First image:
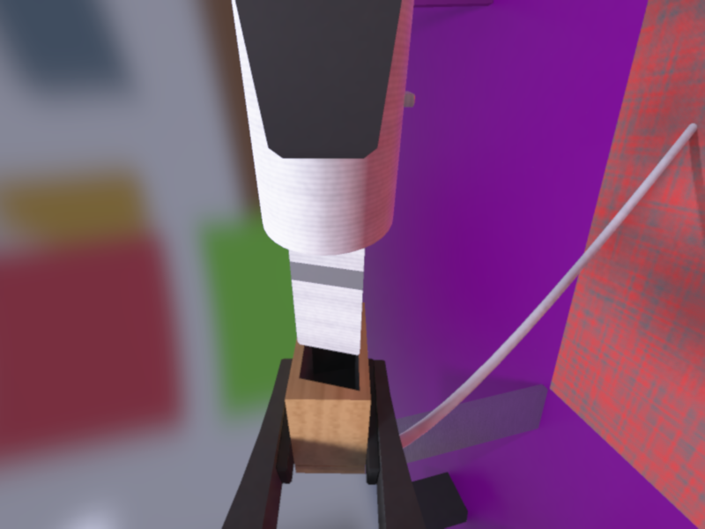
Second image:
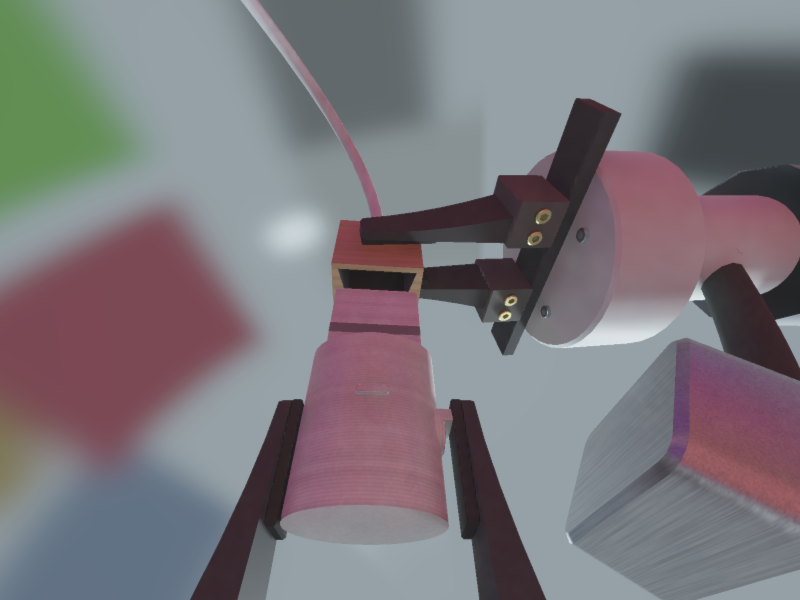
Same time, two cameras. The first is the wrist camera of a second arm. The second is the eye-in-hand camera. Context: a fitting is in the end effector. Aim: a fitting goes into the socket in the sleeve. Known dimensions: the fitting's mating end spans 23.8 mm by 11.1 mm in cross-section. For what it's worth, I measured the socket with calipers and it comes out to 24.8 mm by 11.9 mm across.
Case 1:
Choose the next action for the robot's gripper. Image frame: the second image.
It's lined up and straight, so guide it straight in.
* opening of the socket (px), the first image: (331, 342)
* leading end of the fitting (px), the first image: (331, 312)
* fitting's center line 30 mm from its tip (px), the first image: (328, 164)
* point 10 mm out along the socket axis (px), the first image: (330, 307)
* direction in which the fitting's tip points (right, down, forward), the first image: [-0.01, 0.84, 0.54]
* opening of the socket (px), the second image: (376, 285)
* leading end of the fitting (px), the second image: (376, 303)
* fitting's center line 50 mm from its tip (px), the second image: (368, 466)
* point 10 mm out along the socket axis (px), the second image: (375, 306)
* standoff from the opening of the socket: 8.7 mm
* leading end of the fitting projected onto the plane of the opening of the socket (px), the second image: (377, 285)
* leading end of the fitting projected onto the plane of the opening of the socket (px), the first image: (331, 343)
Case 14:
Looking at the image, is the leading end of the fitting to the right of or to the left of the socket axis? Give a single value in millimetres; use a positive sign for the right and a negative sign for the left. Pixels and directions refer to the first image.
0.0
